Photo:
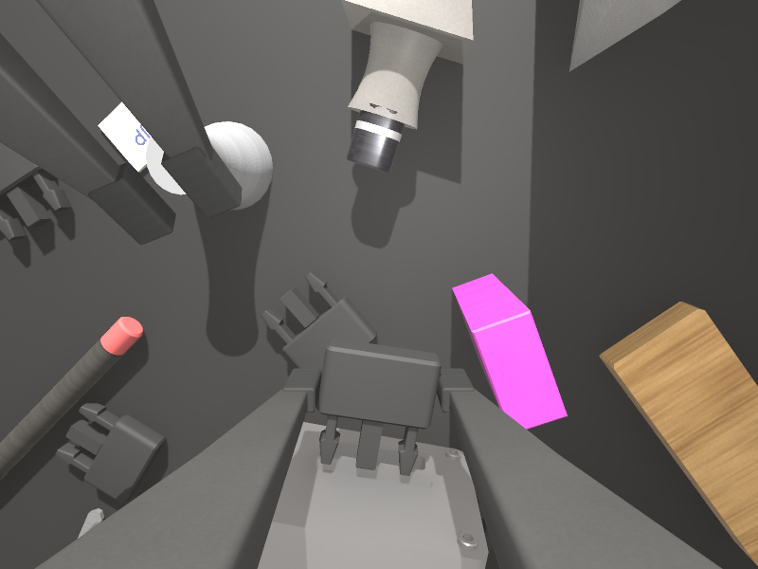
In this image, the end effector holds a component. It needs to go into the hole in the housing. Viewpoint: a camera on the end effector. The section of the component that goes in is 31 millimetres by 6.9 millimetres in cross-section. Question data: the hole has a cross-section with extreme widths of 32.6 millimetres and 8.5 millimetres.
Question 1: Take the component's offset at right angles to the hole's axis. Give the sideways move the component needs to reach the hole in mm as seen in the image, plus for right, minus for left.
+2.9 mm

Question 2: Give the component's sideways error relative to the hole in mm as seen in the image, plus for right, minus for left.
-2.9 mm

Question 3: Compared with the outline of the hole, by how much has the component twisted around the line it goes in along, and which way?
Anticlockwise, 4°.

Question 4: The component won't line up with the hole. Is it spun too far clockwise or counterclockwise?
It's spun 4° too far counterclockwise.

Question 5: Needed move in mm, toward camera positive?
-6.5 mm
